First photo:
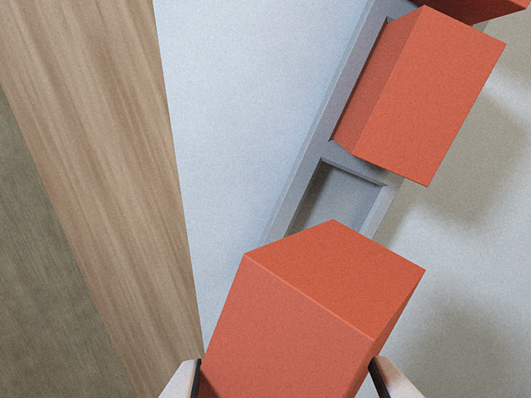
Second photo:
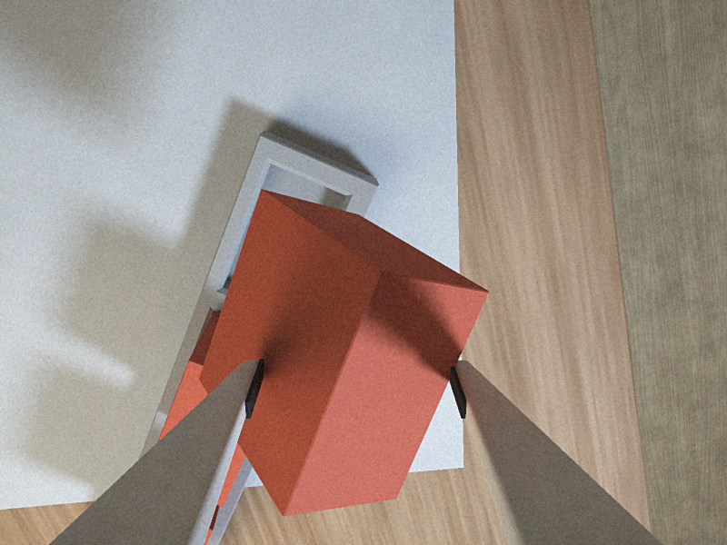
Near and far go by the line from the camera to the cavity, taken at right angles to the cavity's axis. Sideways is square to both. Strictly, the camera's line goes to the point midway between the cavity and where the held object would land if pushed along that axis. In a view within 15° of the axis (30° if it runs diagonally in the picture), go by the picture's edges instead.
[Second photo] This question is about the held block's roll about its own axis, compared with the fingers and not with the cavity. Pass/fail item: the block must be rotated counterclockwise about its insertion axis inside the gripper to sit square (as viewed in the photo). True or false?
True
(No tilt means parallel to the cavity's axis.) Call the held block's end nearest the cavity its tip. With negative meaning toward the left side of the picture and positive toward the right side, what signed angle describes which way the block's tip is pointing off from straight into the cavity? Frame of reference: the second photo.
-31°
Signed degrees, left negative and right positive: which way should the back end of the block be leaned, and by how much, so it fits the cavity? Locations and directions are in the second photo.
-31°
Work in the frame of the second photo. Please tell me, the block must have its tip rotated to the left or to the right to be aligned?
To the right.
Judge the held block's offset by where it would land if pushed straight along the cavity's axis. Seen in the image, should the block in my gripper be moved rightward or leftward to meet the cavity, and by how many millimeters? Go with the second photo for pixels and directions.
Leftward, 4 mm
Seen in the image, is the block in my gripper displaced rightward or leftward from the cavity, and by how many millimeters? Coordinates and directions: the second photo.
Rightward, 4 mm
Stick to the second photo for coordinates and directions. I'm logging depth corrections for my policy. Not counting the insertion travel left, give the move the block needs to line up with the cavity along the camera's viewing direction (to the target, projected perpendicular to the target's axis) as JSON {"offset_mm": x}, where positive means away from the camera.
{"offset_mm": 7}
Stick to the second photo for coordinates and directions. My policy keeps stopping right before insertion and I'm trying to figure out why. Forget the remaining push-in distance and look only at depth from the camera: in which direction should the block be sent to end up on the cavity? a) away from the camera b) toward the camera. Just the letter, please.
a
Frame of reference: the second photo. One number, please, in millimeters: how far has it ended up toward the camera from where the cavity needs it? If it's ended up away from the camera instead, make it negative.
+7 mm
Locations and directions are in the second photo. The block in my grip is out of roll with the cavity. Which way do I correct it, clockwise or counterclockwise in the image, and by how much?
Clockwise, by 2°.
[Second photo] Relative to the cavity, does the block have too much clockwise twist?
No.
